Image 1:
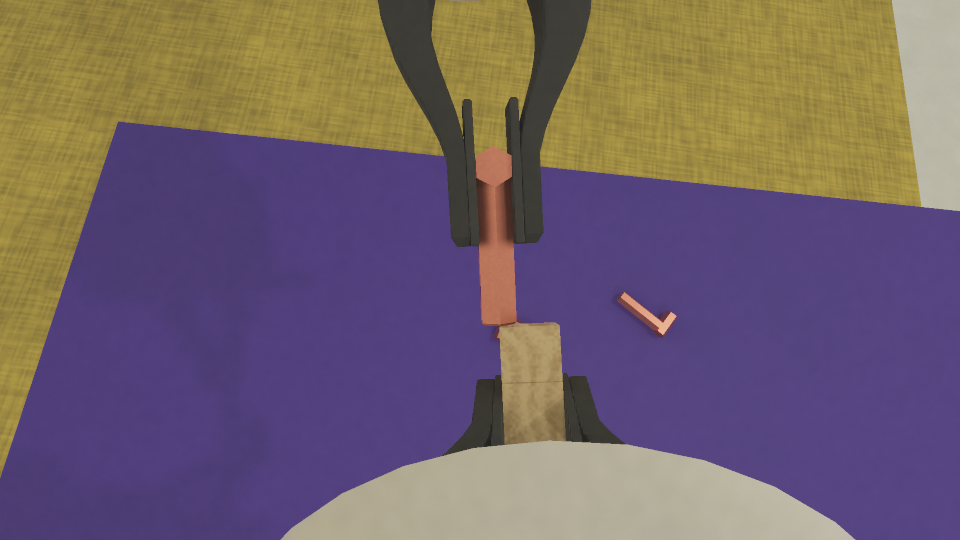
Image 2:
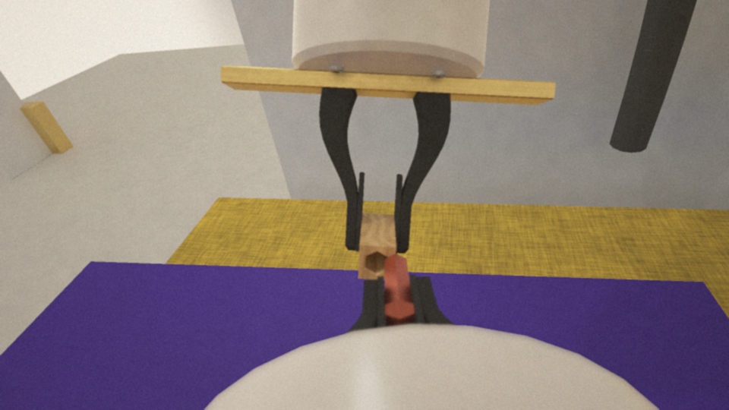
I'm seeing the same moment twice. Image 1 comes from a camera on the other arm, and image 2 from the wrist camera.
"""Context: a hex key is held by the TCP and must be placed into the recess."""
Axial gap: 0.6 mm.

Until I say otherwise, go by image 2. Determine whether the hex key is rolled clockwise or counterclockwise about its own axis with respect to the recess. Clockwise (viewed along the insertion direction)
Counterclockwise

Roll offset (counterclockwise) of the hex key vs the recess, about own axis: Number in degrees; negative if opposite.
7

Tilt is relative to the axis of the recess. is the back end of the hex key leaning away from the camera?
no

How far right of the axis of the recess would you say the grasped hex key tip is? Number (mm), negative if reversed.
6.4

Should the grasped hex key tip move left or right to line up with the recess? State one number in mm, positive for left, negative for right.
6.4
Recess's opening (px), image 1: (528, 324)
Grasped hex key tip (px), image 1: (498, 323)
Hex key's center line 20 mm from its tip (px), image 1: (494, 229)
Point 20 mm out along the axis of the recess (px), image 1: (524, 232)
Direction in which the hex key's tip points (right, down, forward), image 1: [0.04, 1.00, 0.06]
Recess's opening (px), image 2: (376, 263)
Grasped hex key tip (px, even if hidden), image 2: (395, 263)
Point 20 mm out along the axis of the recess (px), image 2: (376, 302)
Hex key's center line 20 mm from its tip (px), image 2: (398, 296)
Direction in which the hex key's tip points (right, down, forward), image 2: [0.04, -0.31, 0.95]
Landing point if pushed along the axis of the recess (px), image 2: (395, 262)
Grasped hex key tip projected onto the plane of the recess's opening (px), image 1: (498, 326)
